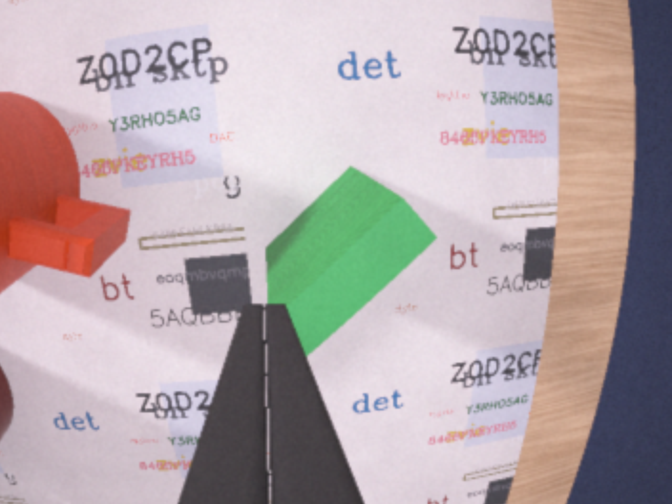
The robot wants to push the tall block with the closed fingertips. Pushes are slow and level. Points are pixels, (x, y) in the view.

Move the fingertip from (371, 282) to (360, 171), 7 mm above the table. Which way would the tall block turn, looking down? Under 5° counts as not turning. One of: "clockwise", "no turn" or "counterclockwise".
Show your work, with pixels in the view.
In the view, it goes mostly up.
The center of mass is at (333, 243). Projected to the push's height, it's at (322, 223).
The push's line passes right of the center of mass.
Pushing up, right of the center of mass, turns it counterclockwise.
Answer: counterclockwise
